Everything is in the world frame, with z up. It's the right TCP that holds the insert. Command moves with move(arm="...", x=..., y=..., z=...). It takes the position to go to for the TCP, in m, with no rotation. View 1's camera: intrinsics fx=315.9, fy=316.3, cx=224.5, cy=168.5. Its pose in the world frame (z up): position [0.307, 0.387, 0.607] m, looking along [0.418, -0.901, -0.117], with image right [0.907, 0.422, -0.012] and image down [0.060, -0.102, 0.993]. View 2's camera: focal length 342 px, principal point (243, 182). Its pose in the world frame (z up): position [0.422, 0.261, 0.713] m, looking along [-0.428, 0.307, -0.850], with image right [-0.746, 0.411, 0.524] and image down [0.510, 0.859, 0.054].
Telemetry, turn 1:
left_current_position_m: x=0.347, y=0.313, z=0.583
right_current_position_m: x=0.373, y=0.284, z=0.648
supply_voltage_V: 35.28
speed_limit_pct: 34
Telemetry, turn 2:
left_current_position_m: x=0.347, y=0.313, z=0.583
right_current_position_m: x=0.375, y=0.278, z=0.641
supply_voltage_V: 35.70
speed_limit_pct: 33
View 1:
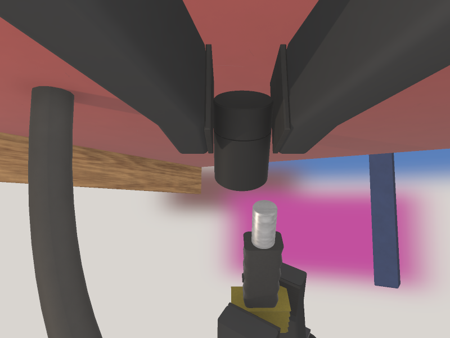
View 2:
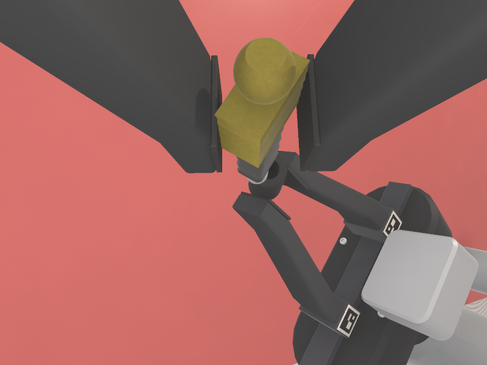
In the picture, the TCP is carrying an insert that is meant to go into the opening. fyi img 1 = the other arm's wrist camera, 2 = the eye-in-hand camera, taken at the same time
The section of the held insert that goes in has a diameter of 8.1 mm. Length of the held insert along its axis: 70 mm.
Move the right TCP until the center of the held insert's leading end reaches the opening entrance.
move(arm="right", x=0.364, y=0.282, z=0.632)
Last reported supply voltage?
35.70 V
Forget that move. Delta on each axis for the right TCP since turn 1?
x=0.002, y=-0.006, z=-0.007
